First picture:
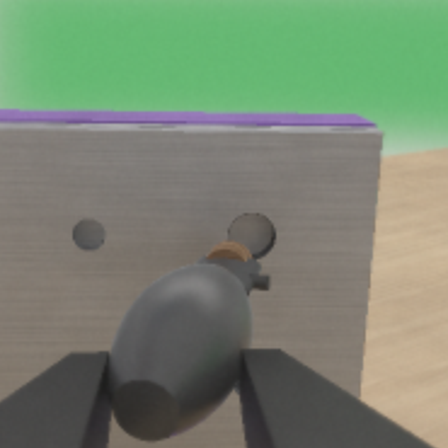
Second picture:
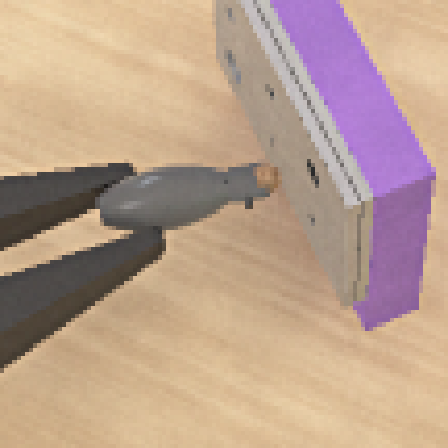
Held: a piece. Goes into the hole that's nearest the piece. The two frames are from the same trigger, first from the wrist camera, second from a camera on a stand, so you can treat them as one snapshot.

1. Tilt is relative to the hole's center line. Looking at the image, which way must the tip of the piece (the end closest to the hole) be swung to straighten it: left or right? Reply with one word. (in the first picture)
left
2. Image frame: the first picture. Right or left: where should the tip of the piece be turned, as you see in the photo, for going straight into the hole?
left
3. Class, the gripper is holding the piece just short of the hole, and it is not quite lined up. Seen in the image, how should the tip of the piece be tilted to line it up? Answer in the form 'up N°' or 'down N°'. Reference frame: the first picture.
down 7°
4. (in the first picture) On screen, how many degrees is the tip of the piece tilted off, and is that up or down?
7°, up
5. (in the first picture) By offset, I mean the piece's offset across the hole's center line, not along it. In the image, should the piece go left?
No
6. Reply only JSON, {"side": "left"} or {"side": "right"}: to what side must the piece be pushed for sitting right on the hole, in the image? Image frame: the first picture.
{"side": "right"}
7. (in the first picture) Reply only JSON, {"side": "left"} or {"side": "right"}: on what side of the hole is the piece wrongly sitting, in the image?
{"side": "left"}
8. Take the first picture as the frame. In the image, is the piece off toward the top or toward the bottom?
Bottom
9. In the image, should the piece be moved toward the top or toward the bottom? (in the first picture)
Top
